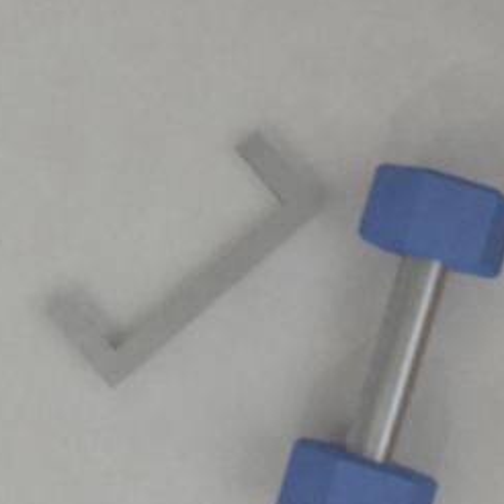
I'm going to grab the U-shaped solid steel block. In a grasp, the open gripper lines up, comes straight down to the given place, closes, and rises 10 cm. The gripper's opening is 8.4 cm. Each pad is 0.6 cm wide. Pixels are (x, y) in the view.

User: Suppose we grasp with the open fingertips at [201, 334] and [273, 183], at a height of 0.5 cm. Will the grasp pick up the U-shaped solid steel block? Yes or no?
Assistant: No
